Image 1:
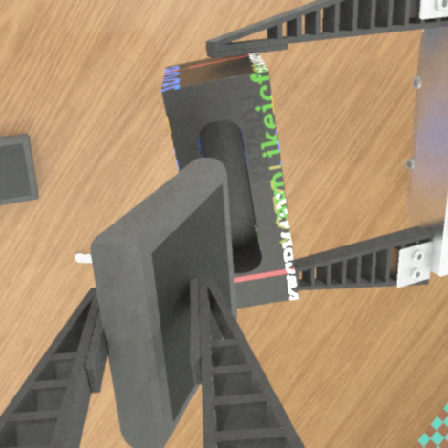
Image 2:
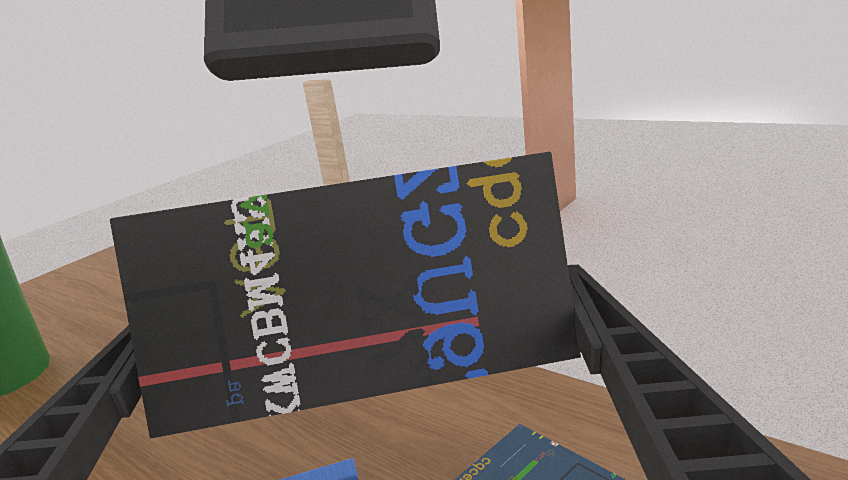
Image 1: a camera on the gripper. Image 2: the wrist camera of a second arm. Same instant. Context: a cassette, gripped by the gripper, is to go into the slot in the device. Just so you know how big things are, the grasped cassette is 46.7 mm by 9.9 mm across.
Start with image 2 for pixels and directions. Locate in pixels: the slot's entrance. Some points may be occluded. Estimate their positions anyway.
(344, 187)
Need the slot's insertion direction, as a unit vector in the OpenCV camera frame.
[0.16, 0.99, 0.05]
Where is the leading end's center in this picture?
(323, 62)
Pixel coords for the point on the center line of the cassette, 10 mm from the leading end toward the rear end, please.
(321, 19)
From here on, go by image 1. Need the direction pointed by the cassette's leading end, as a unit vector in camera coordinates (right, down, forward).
[0.36, -0.38, 0.85]
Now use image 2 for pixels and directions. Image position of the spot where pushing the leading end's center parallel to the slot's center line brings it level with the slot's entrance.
(344, 189)
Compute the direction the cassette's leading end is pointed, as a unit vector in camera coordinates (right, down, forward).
[0.08, 0.95, -0.30]
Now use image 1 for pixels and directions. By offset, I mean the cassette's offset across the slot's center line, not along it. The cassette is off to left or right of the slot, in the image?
Left
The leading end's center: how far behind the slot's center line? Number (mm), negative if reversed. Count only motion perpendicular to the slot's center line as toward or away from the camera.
0
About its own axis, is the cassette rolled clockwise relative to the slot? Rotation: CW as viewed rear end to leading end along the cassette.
yes
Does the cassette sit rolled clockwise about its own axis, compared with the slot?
yes
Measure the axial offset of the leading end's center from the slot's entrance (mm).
26 mm
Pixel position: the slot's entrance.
(231, 201)
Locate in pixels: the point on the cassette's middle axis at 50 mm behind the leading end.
(127, 354)
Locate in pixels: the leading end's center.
(215, 245)
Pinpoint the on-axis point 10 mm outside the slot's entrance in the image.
(233, 215)
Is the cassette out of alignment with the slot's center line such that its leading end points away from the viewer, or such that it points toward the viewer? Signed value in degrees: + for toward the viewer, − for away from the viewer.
-5
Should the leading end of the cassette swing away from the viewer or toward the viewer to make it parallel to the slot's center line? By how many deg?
toward, 5°
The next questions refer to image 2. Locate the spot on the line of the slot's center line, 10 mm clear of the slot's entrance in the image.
(336, 135)
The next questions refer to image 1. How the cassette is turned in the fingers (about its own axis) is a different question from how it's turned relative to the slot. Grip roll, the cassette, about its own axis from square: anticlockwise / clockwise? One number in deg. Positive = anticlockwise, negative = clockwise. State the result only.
-1
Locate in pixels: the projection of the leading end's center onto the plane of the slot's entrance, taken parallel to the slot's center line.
(211, 205)
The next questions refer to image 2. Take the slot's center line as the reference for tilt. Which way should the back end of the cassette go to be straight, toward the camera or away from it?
Toward the camera, by 20°.
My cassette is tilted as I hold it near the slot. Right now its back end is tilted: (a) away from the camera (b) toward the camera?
a
